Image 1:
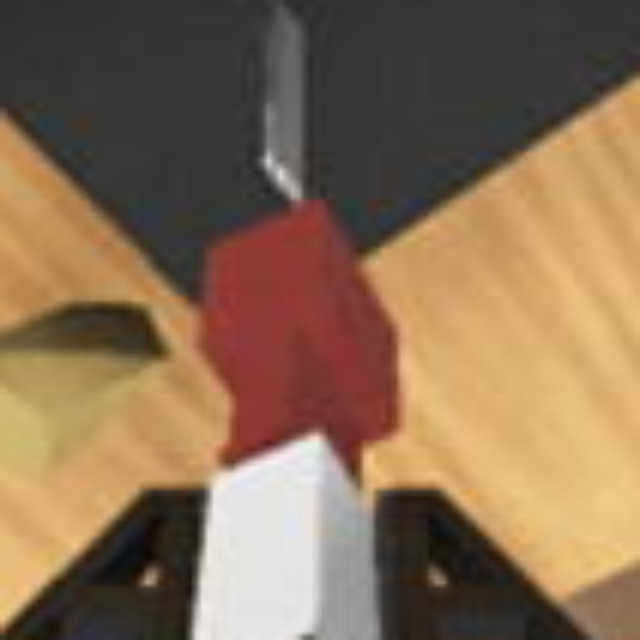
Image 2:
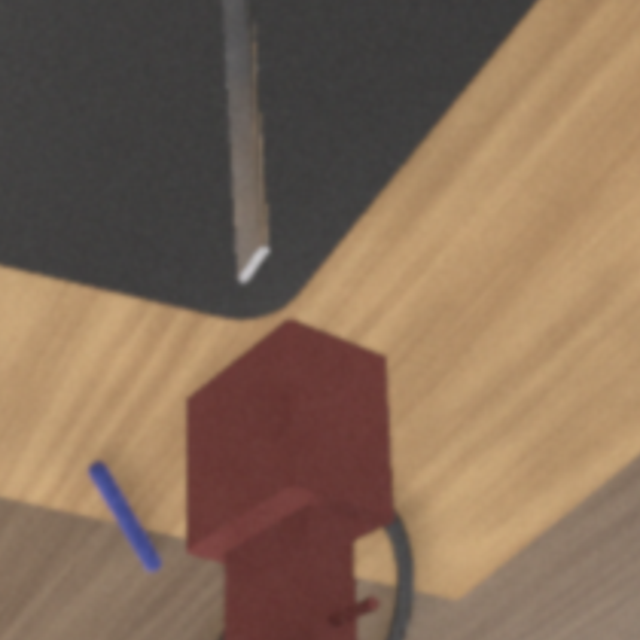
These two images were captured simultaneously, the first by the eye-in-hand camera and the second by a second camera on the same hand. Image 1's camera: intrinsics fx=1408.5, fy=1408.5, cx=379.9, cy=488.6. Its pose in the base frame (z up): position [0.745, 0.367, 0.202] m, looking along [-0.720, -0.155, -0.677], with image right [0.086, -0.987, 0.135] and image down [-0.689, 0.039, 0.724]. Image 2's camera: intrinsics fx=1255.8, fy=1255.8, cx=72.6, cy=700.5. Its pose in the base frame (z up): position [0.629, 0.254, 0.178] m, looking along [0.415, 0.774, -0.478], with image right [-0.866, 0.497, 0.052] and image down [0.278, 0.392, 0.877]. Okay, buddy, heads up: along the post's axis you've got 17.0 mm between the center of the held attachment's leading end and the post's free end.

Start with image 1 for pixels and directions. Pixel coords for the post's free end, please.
[283, 182]

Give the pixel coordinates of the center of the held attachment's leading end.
[305, 292]

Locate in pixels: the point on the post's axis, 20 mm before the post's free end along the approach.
[281, 277]

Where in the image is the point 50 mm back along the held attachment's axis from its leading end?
[291, 622]

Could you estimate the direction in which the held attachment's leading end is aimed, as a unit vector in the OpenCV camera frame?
[-0.02, -0.60, 0.80]

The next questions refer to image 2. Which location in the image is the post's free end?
[253, 266]

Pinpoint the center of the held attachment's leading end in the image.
[283, 377]

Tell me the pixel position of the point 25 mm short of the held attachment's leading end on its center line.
[288, 604]

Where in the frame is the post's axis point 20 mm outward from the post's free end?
[262, 423]

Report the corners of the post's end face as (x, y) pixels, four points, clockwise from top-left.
[261, 248], [270, 250], [245, 284], [237, 282]

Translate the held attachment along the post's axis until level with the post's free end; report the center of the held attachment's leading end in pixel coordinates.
[274, 242]

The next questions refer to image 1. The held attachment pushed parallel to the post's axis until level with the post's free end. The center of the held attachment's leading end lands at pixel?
[305, 211]

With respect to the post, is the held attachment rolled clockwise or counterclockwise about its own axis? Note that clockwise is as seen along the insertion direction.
clockwise

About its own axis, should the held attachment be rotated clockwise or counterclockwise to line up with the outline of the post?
counterclockwise

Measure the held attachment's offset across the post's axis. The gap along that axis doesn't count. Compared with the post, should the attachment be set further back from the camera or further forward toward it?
Further forward

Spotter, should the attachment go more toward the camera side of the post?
Yes

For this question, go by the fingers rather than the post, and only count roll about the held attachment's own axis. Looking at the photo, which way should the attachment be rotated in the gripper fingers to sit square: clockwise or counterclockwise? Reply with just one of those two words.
clockwise

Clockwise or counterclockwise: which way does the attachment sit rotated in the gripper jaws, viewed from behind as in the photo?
Counterclockwise

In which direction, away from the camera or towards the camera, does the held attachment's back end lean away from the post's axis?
towards

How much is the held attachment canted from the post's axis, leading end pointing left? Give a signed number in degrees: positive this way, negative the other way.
-1
